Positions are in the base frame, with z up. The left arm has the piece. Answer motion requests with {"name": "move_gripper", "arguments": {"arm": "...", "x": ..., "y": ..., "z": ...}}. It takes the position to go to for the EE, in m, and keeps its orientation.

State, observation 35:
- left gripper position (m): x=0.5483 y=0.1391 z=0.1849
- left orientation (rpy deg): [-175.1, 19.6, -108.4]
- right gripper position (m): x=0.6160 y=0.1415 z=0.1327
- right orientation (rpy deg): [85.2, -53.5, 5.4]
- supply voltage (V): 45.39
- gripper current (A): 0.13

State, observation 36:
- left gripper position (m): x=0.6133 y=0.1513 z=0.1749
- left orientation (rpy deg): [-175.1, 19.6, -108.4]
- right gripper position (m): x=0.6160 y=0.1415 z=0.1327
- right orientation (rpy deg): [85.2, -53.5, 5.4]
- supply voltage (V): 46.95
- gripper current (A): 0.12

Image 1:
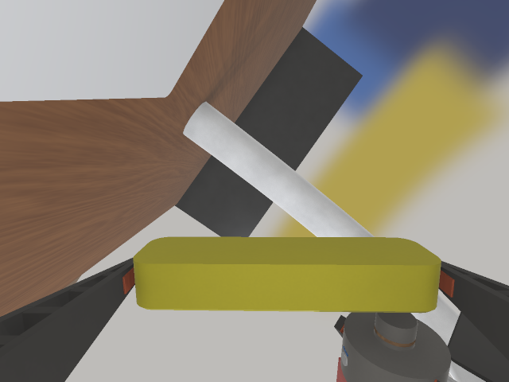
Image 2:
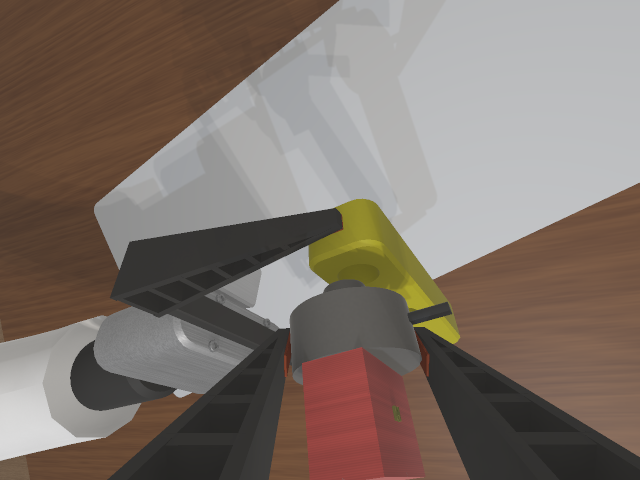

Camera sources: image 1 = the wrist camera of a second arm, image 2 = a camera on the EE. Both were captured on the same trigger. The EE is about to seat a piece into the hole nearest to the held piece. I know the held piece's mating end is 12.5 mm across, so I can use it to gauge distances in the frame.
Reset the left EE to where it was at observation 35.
{"name": "move_gripper", "arguments": {"arm": "left", "x": 0.5483, "y": 0.1391, "z": 0.1849}}
